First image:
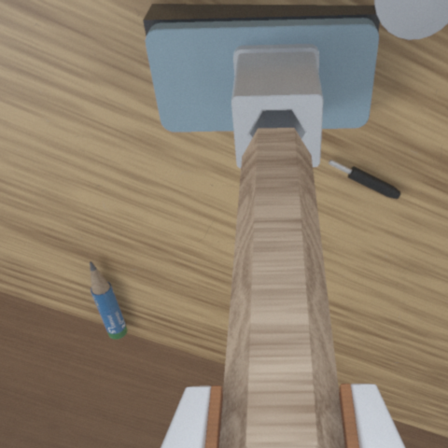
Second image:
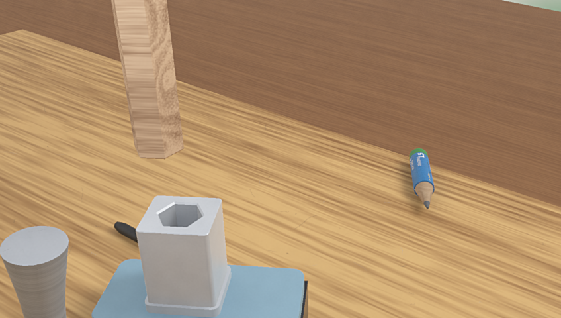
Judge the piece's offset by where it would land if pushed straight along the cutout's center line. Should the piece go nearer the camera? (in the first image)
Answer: No
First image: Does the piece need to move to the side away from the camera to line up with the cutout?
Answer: Yes
